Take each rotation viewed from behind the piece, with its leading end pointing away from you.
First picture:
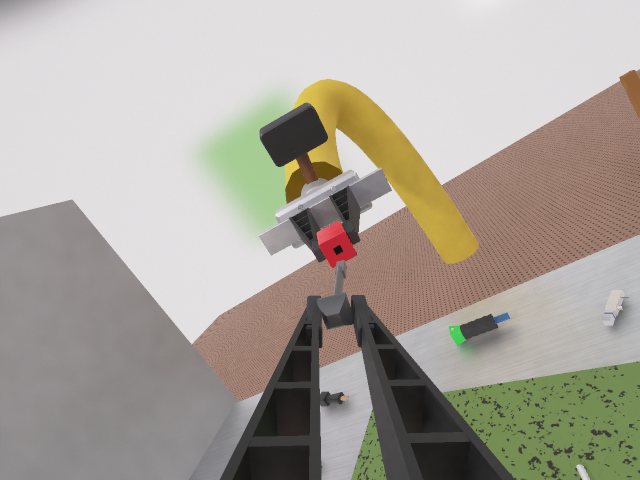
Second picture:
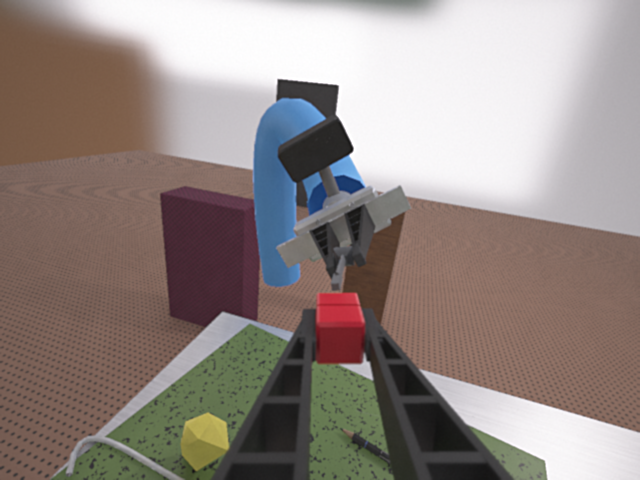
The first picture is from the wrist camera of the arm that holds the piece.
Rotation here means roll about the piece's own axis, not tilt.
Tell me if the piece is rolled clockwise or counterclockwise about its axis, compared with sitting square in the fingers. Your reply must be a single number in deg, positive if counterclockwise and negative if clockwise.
17.8

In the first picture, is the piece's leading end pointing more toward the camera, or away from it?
away

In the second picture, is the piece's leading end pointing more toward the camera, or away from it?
toward

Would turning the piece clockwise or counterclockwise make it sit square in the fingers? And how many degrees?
17.8 degrees clockwise
